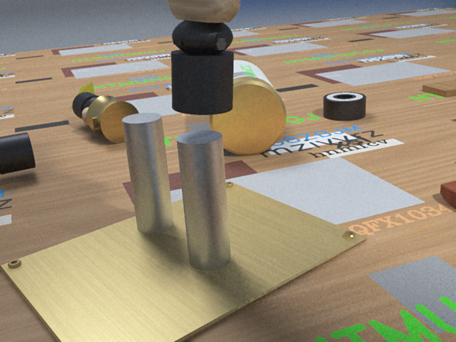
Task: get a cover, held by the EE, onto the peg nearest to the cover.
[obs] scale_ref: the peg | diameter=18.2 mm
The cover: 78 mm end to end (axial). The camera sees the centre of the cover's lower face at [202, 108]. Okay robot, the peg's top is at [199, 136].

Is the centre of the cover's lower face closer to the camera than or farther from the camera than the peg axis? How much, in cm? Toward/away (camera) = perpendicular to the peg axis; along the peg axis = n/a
Farther, 0.49 cm
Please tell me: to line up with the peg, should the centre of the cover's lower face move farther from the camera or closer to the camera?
Closer
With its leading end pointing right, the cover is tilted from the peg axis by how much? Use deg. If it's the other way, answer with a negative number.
-4.7
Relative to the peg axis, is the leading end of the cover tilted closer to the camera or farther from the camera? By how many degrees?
Closer, 1.2°
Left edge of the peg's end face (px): [176, 138]
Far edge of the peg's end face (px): [199, 130]
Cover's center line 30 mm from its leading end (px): [202, 29]
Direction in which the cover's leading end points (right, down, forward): [-0.02, 0.94, 0.33]
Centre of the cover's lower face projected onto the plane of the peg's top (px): [204, 132]
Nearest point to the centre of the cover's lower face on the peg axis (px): [197, 111]
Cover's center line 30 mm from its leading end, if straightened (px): [196, 30]
